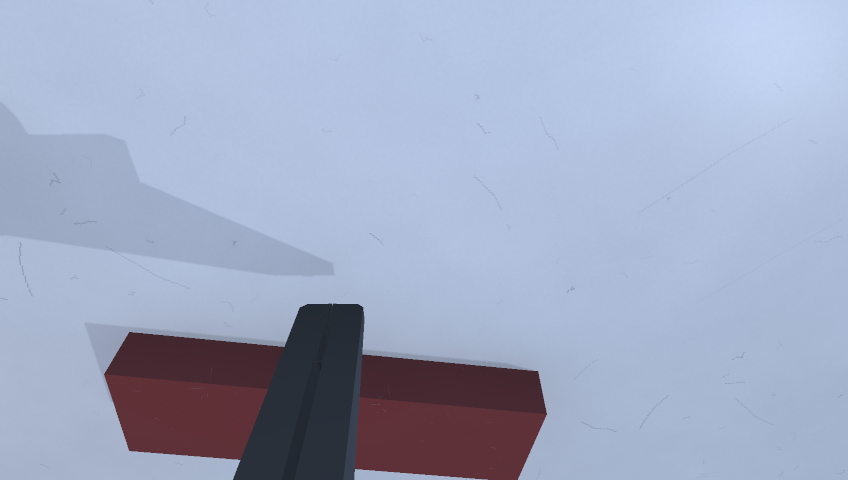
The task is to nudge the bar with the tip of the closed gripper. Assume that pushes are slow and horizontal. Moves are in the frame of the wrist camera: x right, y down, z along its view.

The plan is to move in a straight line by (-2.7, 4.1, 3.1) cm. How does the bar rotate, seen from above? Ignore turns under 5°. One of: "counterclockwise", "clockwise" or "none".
counterclockwise
